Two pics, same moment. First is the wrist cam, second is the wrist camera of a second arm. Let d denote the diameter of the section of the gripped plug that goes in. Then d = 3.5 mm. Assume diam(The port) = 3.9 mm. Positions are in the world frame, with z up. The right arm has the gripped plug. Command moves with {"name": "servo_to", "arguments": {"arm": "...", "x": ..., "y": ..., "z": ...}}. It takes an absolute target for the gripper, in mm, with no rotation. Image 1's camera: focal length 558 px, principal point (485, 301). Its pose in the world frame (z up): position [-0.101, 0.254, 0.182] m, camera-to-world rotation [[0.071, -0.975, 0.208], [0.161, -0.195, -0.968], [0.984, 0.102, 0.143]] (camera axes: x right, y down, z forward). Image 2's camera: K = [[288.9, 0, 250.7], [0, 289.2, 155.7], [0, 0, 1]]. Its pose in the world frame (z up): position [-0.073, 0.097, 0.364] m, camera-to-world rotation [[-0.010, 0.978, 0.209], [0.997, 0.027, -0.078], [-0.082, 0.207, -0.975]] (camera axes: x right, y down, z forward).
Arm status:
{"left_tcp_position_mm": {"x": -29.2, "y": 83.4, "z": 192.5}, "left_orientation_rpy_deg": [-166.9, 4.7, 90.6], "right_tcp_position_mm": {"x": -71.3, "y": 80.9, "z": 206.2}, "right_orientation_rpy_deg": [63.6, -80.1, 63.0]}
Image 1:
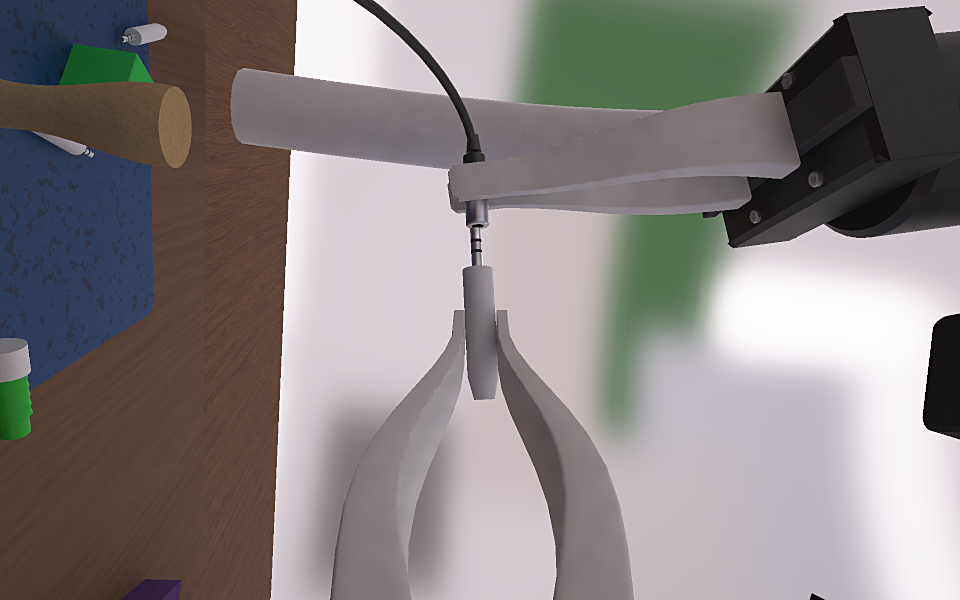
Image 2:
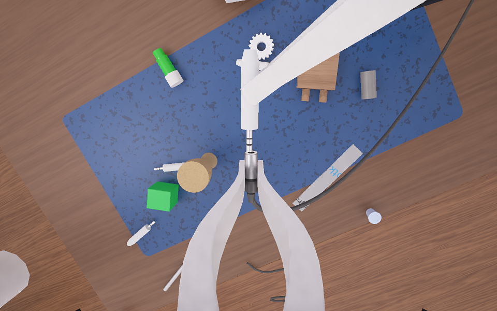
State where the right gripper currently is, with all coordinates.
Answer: {"x": -71.3, "y": 80.9, "z": 206.2}
